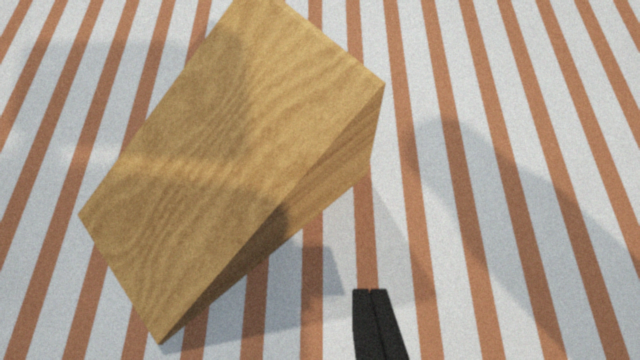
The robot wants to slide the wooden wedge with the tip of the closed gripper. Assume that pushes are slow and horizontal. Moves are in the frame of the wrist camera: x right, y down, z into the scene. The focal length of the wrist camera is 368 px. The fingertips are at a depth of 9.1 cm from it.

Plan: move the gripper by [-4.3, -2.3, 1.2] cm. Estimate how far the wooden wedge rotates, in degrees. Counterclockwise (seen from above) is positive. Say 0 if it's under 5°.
-24
